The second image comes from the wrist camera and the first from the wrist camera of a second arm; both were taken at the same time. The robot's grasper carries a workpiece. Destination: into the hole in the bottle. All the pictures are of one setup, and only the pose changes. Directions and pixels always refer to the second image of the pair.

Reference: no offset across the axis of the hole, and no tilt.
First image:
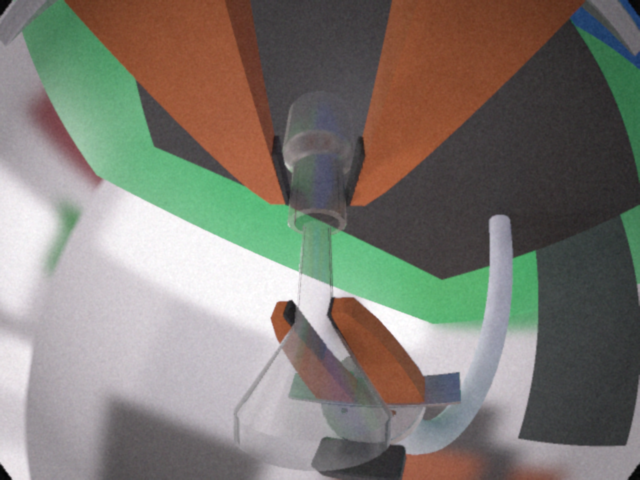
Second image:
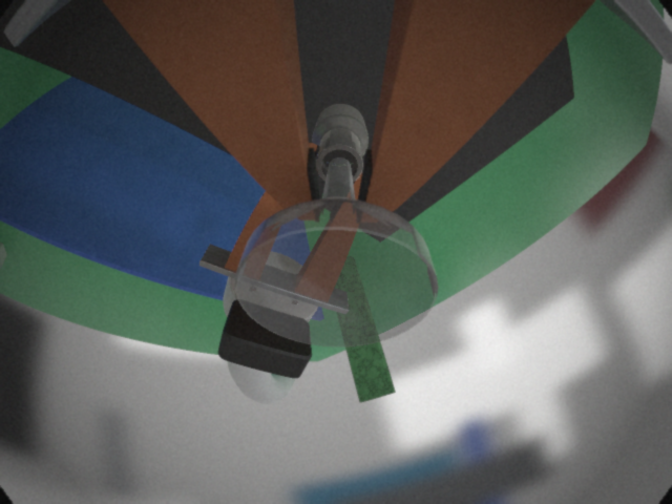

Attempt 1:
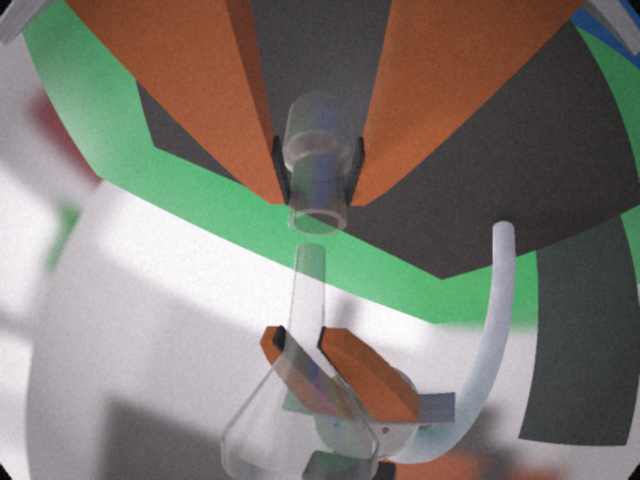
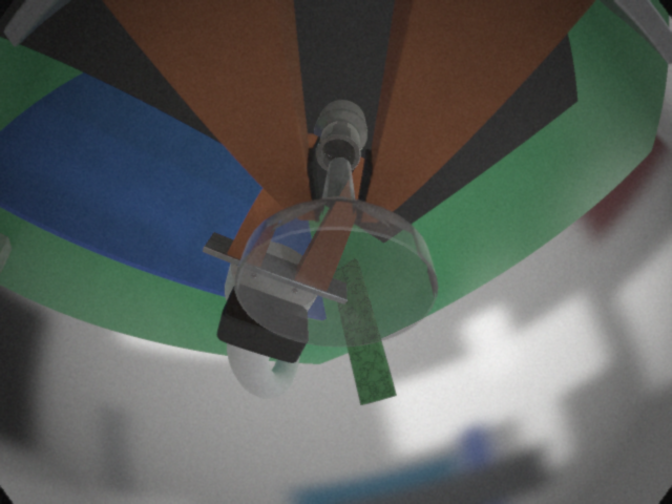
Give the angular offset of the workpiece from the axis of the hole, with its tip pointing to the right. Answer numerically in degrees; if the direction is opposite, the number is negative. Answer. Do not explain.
-2

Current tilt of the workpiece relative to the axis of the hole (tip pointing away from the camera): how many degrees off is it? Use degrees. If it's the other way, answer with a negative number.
-1

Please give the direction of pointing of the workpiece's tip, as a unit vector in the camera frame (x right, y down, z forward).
[0.02, -0.71, 0.71]

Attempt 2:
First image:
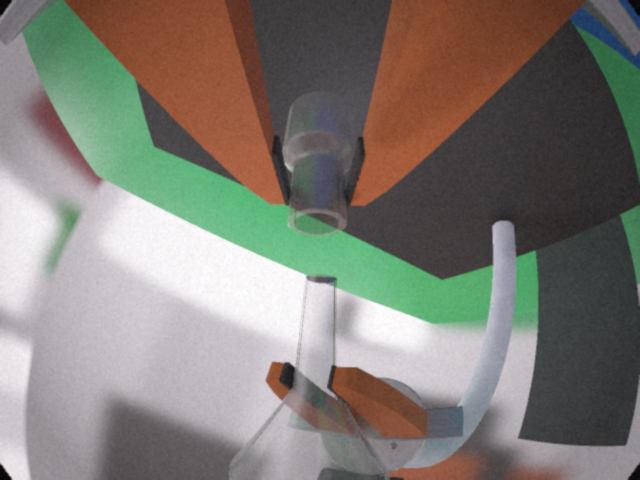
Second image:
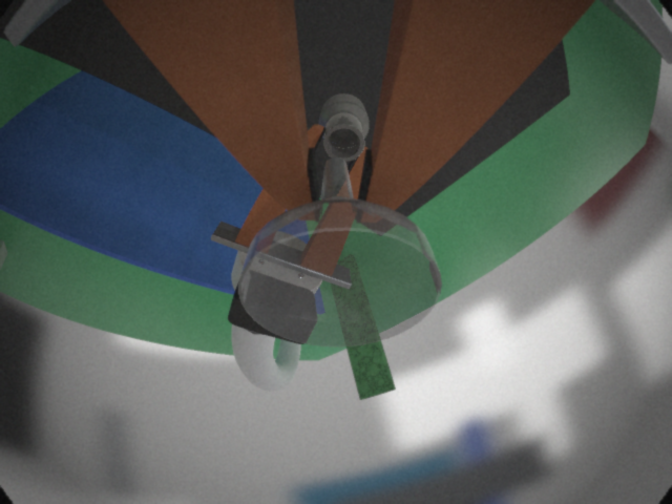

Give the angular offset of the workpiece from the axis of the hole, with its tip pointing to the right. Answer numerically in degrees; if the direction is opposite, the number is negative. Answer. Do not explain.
-2

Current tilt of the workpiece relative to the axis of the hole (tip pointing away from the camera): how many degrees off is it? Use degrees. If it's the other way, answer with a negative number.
0

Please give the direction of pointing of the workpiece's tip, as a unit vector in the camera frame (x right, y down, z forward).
[-0.02, -0.71, 0.70]

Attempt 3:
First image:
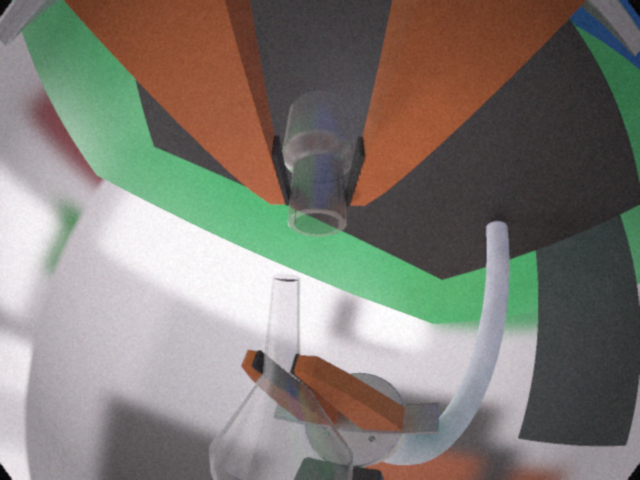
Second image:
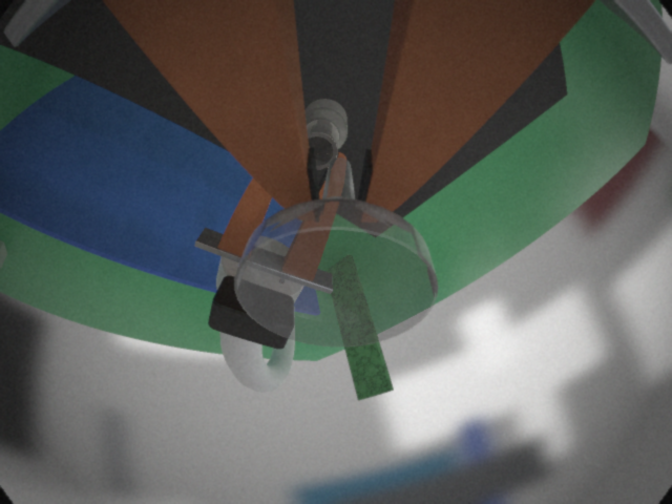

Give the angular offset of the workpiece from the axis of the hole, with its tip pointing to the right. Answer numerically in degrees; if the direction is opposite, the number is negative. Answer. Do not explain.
0

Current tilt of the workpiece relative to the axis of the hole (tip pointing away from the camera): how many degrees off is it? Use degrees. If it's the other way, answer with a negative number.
0

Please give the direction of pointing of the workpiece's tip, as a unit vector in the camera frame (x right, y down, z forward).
[0.02, -0.71, 0.71]

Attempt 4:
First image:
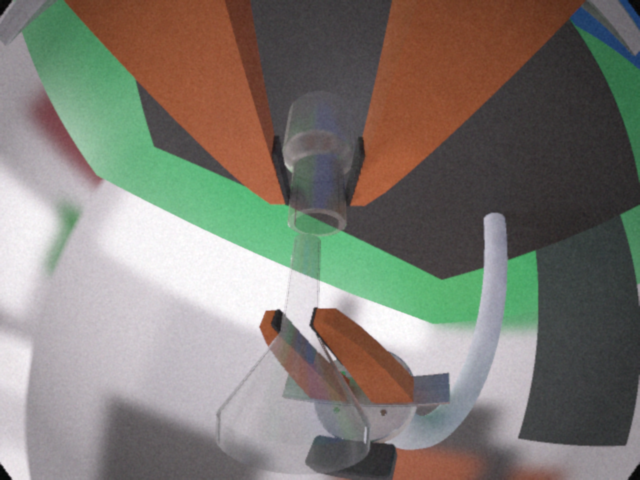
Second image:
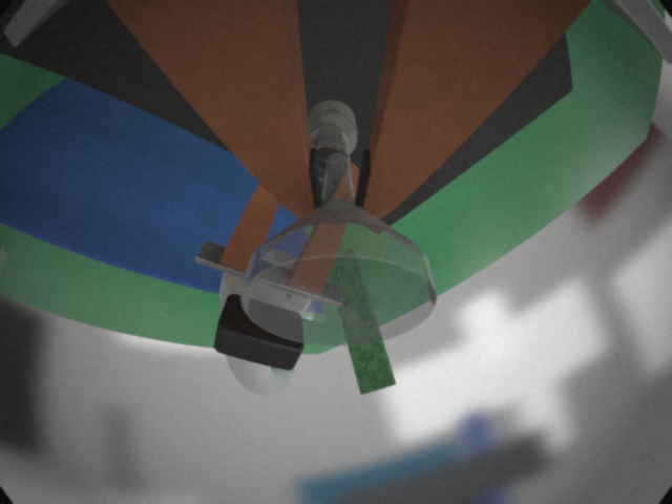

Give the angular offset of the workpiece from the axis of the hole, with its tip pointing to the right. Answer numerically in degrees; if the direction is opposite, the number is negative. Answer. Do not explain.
-1

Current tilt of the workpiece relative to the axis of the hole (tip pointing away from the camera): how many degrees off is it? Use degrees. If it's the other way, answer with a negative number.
-4

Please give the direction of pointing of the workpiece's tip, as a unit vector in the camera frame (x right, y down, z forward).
[0.00, -0.77, 0.64]
